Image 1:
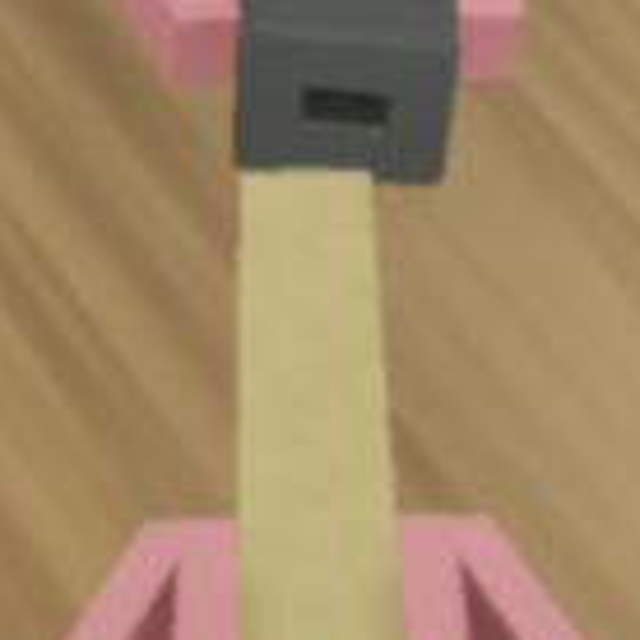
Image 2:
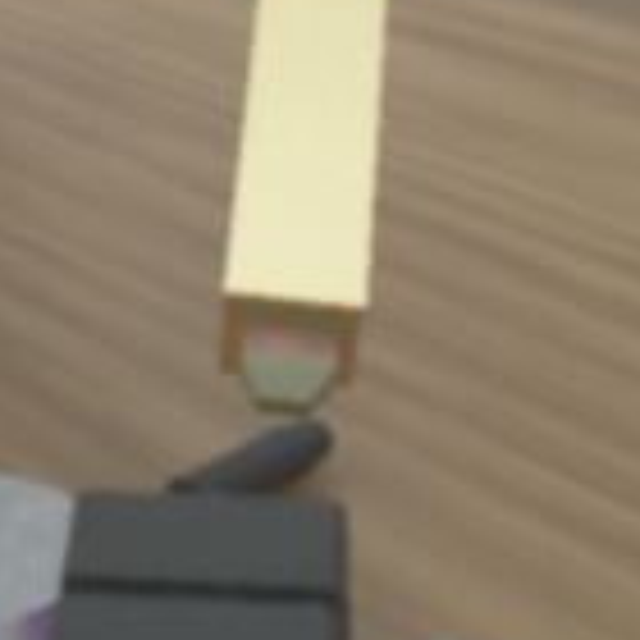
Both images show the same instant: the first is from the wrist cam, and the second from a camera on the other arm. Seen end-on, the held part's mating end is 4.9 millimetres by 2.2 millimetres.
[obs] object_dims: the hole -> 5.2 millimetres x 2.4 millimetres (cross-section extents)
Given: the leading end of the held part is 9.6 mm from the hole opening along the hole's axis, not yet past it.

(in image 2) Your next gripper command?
Swing the held part's tail end 3° to the far side, pivoting on its tip. Roll it 7° clockwise, as seen from its tail end. Move the held part 2 mm left and 2 mm to the far side. Then guide it straight in.
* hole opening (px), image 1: (344, 110)
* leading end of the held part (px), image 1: (305, 178)
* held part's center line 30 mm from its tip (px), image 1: (316, 505)
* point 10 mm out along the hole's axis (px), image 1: (347, 204)
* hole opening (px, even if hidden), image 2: (215, 562)
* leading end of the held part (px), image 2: (283, 407)
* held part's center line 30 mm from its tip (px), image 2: (317, 30)
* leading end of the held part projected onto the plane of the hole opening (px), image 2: (267, 548)
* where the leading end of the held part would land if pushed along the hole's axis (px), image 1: (304, 89)
